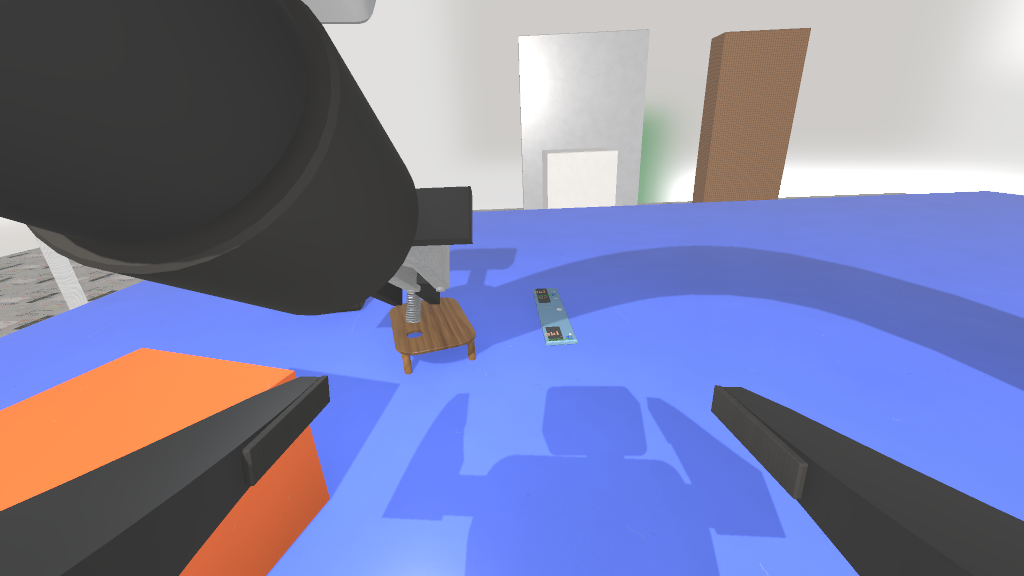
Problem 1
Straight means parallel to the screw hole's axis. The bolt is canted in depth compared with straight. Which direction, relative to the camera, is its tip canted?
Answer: Toward the camera
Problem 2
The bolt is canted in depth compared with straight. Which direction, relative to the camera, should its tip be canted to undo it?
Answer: Away from the camera
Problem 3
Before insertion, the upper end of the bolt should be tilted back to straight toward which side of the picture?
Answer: Left
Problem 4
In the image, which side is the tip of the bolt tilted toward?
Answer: Left
